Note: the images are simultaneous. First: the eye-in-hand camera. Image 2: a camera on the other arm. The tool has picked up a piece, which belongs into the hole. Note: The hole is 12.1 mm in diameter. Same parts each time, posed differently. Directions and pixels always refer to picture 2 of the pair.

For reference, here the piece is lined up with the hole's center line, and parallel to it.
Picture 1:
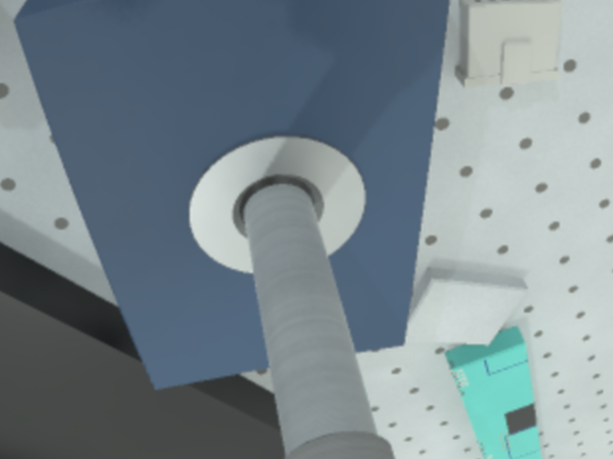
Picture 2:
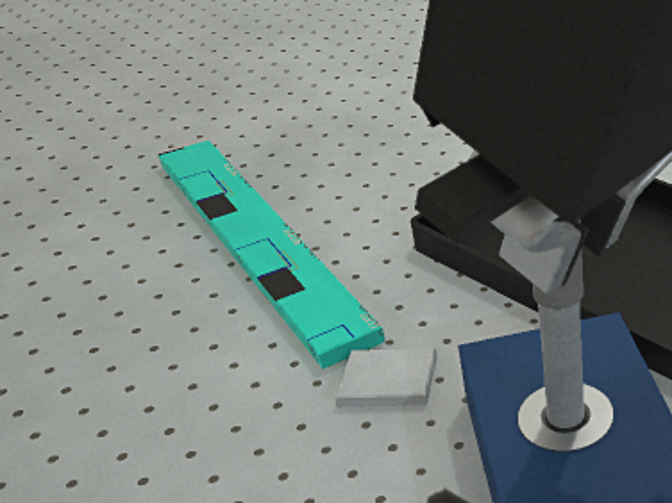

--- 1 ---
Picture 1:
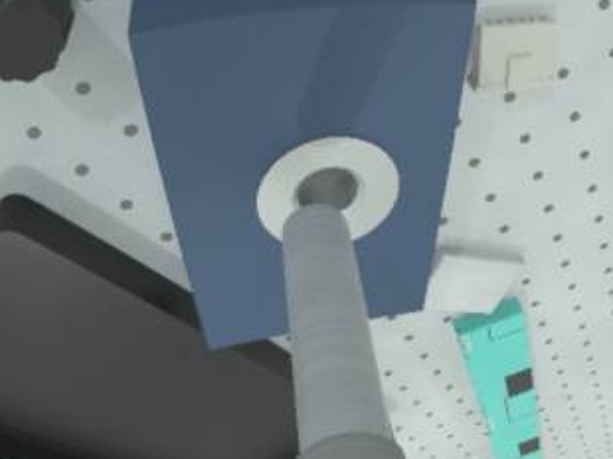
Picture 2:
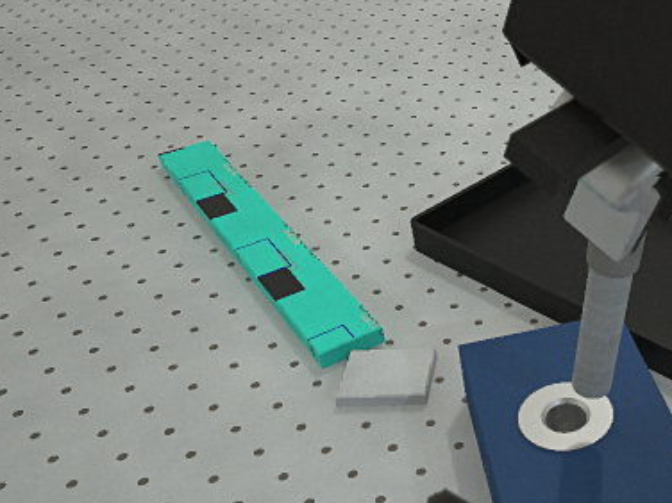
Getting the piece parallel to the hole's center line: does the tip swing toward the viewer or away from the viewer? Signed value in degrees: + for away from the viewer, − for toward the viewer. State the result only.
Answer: -5
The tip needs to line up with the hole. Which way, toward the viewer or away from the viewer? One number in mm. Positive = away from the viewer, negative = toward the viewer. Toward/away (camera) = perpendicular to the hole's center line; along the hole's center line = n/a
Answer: 6.0
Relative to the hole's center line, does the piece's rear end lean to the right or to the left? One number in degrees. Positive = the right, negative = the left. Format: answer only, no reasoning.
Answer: 8
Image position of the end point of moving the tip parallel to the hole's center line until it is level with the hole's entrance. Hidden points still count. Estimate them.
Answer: (592, 428)

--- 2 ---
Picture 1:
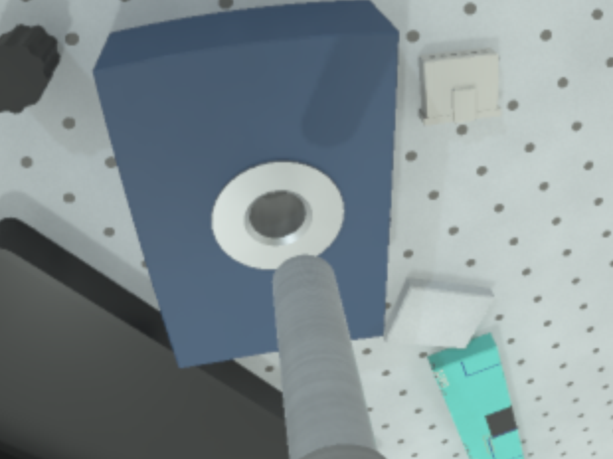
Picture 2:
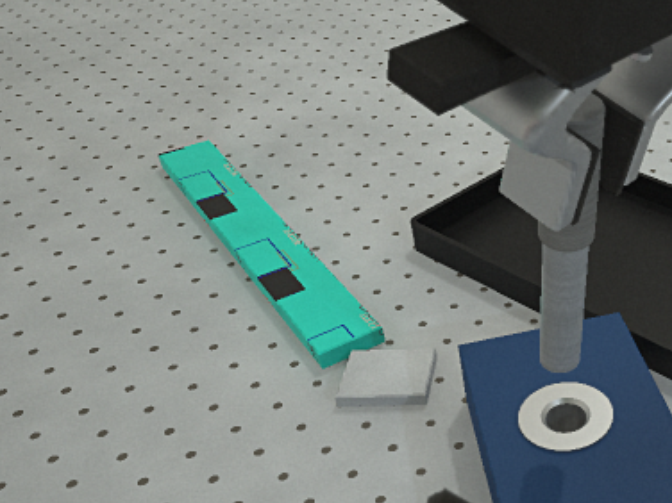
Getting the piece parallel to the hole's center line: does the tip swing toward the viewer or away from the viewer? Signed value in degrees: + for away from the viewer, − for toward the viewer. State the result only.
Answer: -8
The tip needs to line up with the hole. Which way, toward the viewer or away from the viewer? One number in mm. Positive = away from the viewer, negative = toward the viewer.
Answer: 5.3
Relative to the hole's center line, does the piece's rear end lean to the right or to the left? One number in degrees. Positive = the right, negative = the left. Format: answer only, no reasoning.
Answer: 4
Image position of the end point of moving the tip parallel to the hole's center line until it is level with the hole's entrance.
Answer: (564, 428)
